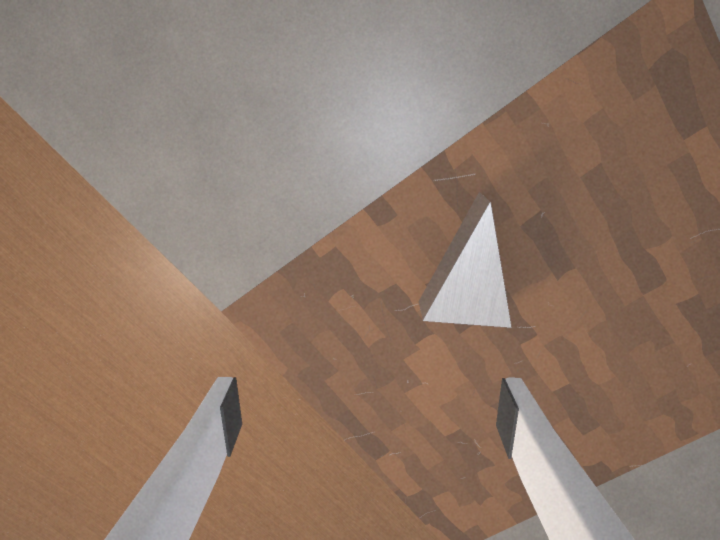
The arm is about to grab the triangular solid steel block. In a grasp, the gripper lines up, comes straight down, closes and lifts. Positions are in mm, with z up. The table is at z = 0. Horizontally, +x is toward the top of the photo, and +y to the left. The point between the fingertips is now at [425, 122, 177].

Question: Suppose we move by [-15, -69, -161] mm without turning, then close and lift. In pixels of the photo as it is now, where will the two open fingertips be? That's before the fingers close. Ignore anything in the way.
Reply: [398, 272] and [533, 272]

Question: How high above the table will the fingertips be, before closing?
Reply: 16 mm

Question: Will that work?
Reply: Yes.

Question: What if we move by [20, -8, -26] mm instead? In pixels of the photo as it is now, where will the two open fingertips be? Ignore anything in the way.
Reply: [272, 319] and [507, 319]

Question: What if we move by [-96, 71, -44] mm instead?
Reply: [148, 491] and [323, 493]
